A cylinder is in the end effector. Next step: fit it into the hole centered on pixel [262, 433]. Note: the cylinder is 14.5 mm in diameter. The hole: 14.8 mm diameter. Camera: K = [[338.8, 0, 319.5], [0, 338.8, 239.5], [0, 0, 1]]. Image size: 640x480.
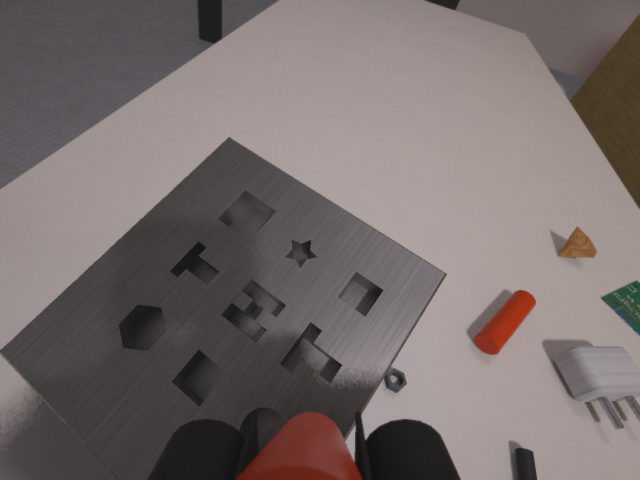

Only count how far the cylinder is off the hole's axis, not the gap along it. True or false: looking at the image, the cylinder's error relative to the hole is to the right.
True
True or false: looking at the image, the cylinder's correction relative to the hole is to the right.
False
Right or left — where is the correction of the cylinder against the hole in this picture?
Left
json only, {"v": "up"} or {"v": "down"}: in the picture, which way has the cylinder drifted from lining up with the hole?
{"v": "up"}
